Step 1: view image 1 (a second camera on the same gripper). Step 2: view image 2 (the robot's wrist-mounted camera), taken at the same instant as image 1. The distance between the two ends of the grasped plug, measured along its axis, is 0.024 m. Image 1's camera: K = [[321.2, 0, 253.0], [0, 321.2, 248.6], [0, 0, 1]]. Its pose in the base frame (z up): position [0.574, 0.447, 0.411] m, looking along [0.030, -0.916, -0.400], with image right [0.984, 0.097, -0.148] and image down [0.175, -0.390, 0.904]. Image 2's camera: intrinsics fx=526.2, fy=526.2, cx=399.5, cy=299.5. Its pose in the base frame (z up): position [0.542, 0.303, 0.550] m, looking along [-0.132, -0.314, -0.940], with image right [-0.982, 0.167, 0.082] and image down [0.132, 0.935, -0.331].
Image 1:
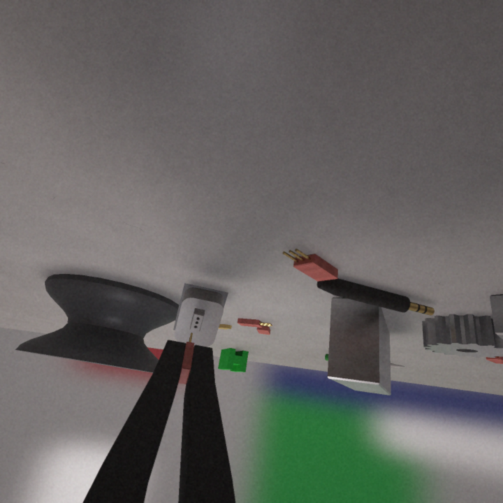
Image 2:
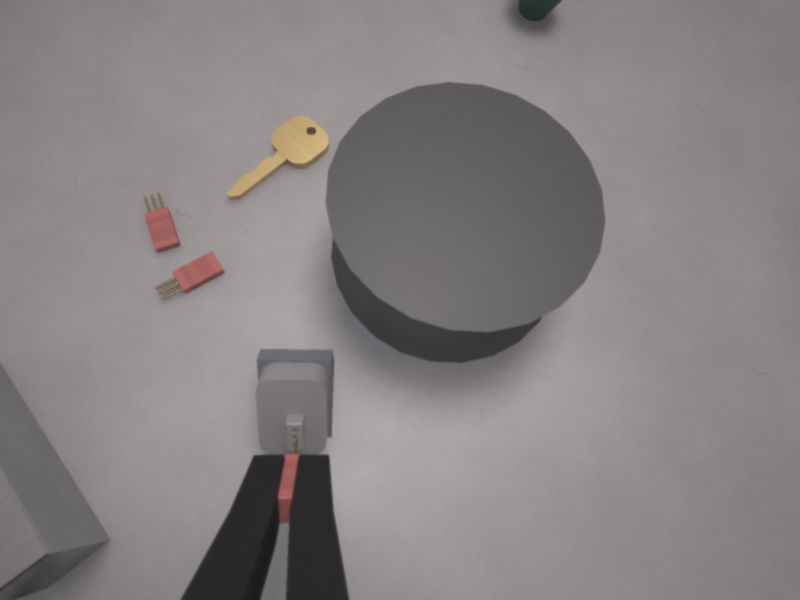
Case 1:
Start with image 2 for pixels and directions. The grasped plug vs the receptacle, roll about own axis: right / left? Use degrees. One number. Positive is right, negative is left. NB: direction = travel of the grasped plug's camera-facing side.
0.0
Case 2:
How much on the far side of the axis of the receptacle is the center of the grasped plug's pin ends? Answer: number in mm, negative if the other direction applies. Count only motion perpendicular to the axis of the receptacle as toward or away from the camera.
-3
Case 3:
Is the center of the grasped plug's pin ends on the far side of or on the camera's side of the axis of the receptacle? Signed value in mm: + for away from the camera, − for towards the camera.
-3
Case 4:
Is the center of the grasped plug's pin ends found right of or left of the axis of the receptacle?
Right
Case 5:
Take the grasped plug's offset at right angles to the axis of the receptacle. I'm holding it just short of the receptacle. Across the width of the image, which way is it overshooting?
To the right.
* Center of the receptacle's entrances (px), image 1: [196, 322]
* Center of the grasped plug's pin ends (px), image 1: [190, 337]
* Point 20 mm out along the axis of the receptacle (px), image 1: [192, 351]
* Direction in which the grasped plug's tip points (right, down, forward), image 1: [-0.07, -0.41, 0.91]
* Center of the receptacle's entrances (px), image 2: [294, 437]
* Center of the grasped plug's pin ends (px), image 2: [296, 447]
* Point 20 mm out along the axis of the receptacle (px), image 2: [285, 485]
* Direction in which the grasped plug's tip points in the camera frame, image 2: [-0.07, -0.41, 0.91]
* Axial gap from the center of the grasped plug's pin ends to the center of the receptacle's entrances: 8 mm
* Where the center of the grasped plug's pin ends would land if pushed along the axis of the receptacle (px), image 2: [299, 429]
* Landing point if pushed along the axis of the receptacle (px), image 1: [192, 326]
